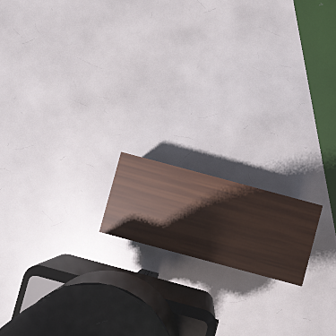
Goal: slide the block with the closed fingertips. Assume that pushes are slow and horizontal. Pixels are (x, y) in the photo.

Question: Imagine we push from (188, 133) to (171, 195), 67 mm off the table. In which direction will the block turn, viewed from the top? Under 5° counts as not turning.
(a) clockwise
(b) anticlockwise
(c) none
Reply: b

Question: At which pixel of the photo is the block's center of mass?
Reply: (209, 216)

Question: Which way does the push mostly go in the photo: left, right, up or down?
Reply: down
